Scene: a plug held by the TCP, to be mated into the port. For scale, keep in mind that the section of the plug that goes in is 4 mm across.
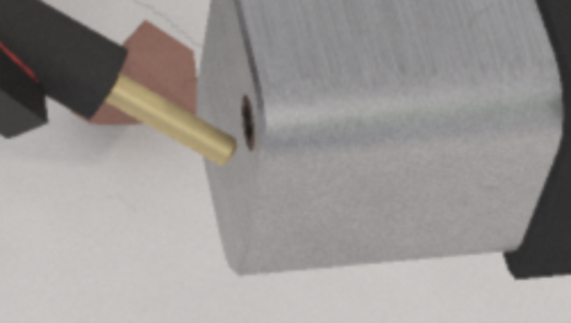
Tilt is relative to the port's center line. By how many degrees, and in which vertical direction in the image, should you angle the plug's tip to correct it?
34° up
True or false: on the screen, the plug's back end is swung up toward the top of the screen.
True
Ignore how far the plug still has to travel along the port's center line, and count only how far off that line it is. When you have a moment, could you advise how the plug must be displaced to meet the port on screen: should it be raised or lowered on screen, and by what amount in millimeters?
Raised, 3.7 mm
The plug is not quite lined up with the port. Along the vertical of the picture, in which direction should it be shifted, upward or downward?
Upward
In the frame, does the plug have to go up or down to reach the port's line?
It has to go up in the frame.
